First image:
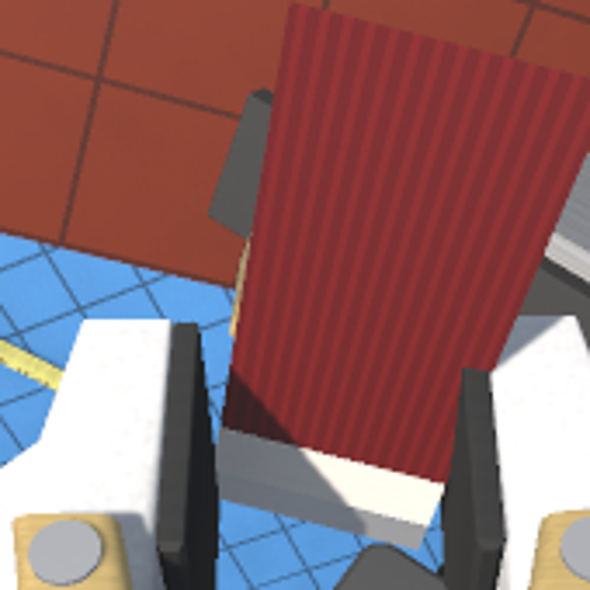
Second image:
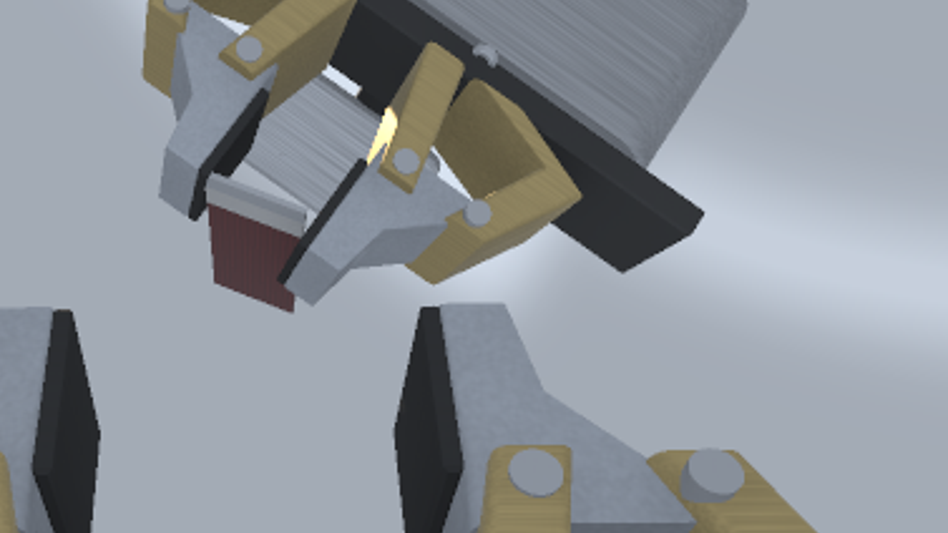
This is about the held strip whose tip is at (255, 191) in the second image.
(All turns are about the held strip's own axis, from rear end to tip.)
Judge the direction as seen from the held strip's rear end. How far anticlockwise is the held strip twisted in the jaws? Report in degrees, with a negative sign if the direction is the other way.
-12

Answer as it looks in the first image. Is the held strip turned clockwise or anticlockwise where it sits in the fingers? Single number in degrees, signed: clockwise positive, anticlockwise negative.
12

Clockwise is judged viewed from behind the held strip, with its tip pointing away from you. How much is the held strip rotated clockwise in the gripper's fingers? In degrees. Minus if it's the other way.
12

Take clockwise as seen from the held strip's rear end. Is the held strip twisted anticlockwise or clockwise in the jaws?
clockwise
